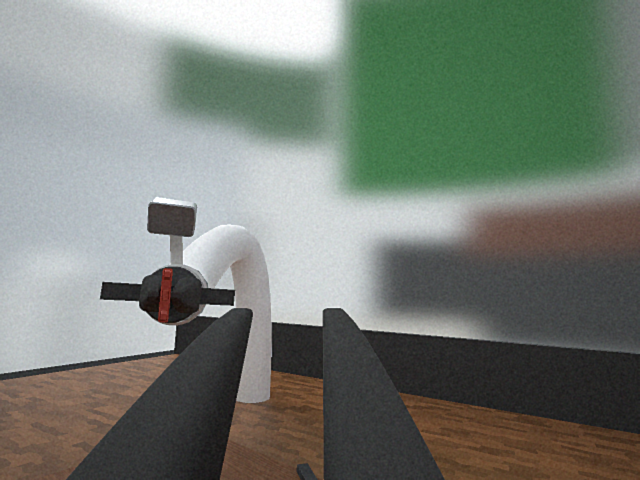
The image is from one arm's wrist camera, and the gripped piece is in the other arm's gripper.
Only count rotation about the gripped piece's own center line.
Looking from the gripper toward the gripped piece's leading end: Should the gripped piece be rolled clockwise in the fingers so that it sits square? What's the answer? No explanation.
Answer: No
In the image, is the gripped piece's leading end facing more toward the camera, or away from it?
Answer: Toward
